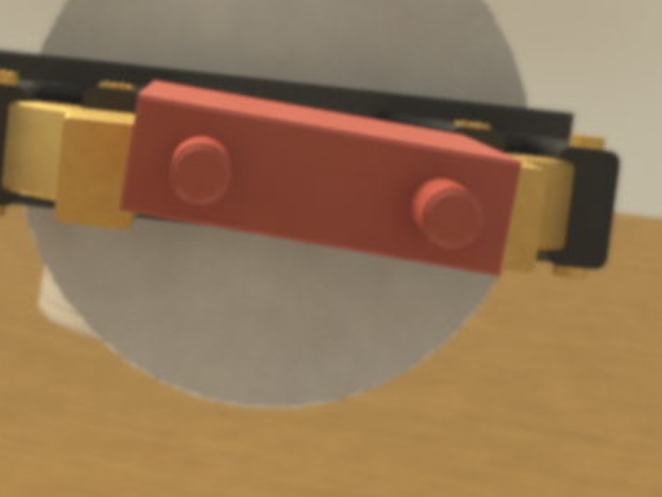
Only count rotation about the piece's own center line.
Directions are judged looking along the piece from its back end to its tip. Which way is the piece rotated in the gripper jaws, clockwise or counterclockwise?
Counterclockwise
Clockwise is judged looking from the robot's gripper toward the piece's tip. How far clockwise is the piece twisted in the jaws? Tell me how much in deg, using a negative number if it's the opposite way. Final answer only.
-4
